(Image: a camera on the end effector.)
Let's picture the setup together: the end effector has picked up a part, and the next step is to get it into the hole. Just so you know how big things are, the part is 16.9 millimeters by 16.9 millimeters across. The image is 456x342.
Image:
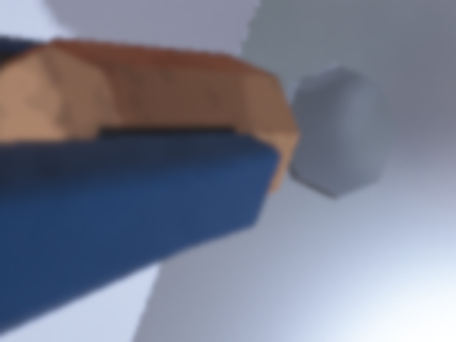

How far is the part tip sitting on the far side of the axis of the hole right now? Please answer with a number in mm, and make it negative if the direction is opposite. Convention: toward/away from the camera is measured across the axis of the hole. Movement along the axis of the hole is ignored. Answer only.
0.0
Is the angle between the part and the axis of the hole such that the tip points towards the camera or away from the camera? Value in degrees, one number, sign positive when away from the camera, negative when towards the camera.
0
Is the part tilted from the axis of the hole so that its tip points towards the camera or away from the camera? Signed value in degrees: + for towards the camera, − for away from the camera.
0
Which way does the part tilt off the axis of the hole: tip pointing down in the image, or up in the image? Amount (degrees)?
0°
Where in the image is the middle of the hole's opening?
(334, 131)
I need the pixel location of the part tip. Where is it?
(230, 132)
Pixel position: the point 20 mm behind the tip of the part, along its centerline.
(139, 134)
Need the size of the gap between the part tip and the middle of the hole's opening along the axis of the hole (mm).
30.9
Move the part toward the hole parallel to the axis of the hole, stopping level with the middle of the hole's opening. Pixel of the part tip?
(334, 131)
